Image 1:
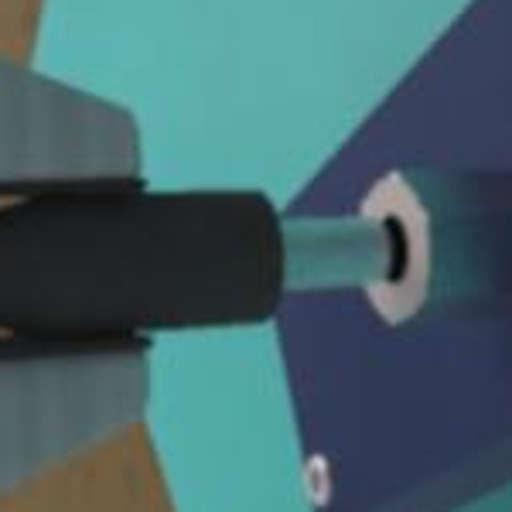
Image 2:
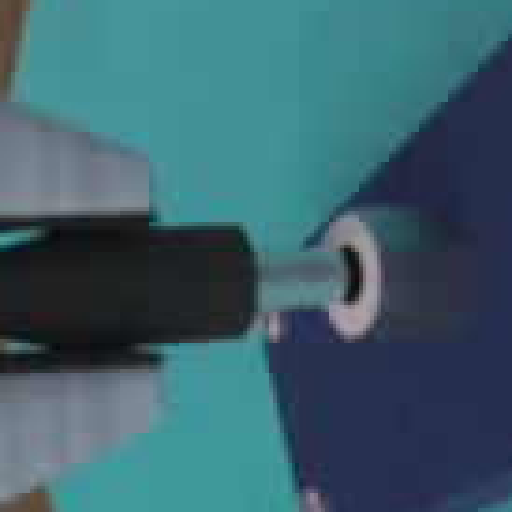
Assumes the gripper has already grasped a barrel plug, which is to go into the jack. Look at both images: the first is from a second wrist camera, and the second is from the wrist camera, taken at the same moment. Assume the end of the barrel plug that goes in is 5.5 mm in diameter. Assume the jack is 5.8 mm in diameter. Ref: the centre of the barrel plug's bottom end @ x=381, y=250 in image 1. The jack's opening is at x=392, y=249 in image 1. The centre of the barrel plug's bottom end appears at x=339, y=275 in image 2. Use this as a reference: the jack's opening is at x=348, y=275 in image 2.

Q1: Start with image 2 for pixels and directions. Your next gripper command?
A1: It's lined up and straight, so slide it straight in.
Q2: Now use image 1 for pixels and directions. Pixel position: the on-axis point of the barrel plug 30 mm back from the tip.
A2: x=11, y=268
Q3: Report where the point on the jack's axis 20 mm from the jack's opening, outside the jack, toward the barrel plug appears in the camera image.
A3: x=158, y=261
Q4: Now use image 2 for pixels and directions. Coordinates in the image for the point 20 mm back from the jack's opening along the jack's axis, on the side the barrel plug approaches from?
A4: x=152, y=285
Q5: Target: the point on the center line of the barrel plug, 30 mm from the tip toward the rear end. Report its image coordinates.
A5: x=31, y=292
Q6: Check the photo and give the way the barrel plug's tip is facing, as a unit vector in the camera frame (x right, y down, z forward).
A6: [0.88, -0.04, 0.48]
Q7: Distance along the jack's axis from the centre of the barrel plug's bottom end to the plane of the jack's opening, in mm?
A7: 1.0 mm
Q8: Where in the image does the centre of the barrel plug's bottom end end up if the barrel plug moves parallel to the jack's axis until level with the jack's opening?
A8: x=349, y=274
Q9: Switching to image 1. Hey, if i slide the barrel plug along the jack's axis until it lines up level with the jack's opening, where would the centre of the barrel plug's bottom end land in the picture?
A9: x=392, y=249
